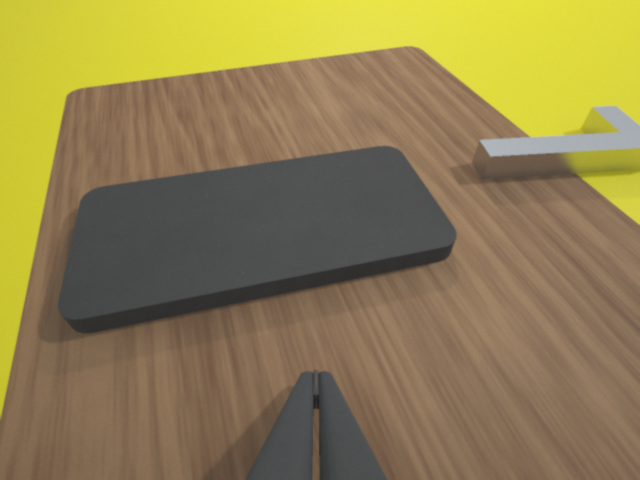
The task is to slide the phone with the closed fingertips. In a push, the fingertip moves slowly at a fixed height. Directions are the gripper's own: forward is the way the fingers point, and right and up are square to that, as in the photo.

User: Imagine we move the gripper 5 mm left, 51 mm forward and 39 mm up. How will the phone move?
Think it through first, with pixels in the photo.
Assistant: The push goes from [316, 376] to [304, 239].
In the photo, it goes mostly up.
The center of mass is at [263, 222].
The push's line passes right of the center of mass.
Pushing up, right of the center of mass, turns it counterclockwise.
Answer: It slides, and turns counterclockwise by about 10° (seen from above).
